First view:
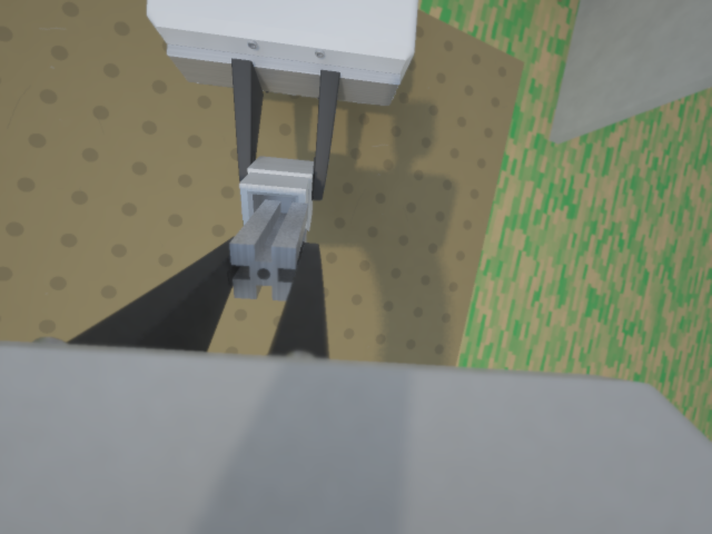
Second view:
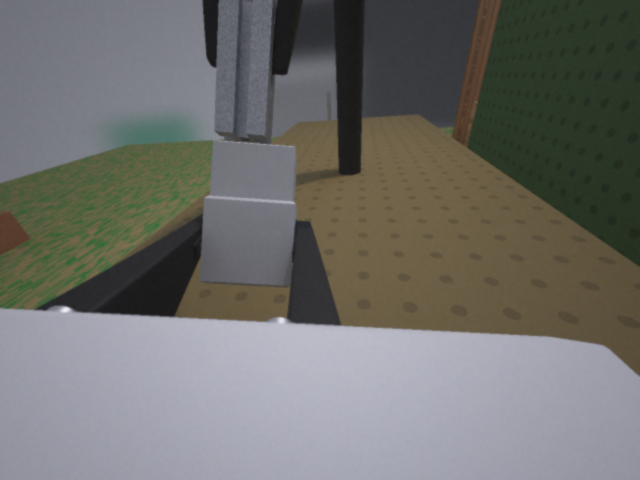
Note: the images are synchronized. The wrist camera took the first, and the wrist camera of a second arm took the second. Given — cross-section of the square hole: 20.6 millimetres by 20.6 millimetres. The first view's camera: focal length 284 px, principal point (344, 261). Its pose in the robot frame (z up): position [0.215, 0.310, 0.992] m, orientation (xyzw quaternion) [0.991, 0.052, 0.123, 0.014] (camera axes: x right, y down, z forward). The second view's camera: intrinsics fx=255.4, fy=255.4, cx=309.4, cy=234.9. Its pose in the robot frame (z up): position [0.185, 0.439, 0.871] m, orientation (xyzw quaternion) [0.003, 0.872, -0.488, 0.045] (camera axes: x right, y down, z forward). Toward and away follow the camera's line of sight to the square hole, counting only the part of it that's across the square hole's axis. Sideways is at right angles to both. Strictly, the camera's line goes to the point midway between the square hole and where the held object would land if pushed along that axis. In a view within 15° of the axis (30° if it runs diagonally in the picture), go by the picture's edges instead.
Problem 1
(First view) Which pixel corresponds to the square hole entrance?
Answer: (273, 217)

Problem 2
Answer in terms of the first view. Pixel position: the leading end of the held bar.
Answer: (286, 221)

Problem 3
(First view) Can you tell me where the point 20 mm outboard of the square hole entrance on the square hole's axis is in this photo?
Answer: (266, 234)

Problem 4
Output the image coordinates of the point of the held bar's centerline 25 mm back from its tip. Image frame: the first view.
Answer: (277, 241)

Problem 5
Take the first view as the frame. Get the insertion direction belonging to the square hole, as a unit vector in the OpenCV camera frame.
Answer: [-0.04, -0.53, 0.85]

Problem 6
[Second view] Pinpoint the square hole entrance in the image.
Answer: (260, 154)

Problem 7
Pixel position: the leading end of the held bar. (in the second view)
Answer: (245, 139)

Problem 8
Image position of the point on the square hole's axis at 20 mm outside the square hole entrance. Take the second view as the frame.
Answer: (263, 108)

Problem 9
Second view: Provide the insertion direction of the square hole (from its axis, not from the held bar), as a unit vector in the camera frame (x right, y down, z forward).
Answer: [-0.07, 1.00, 0.02]

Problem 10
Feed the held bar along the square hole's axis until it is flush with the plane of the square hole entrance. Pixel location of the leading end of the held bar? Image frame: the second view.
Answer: (244, 153)

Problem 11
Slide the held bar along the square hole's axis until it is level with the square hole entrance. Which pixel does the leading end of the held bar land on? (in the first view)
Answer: (288, 217)

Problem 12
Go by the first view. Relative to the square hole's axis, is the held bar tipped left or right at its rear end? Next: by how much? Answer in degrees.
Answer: 2° left

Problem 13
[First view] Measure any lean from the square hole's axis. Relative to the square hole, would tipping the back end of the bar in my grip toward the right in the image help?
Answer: Yes

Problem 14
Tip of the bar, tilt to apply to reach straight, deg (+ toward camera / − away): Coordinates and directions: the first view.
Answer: 4°

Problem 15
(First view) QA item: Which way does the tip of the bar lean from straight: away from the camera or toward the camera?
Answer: The tip leans 4° away from the camera.

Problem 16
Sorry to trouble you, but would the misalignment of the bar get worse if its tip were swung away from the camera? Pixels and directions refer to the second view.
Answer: Yes
